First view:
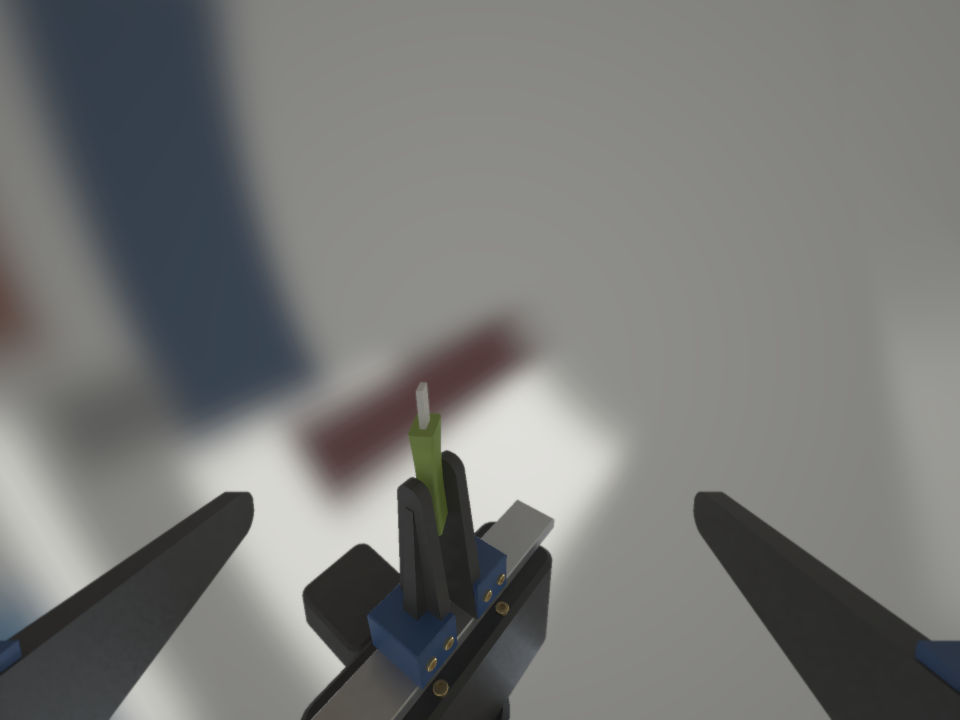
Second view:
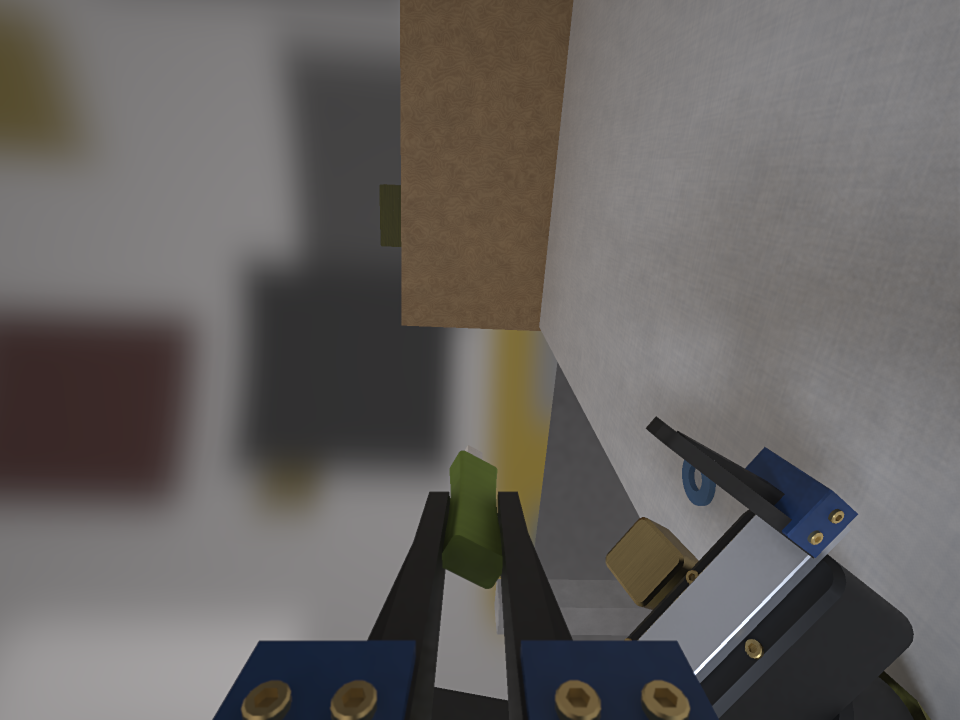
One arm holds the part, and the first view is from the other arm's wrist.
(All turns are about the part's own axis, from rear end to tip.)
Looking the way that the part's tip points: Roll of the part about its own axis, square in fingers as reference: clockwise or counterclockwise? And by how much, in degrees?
30° clockwise
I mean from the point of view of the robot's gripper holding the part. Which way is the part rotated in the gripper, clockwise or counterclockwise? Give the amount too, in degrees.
30° clockwise
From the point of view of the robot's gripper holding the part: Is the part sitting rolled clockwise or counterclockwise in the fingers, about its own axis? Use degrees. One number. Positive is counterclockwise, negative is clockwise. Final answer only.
-30
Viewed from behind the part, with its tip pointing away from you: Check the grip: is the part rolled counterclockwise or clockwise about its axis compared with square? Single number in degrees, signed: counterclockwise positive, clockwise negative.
-30
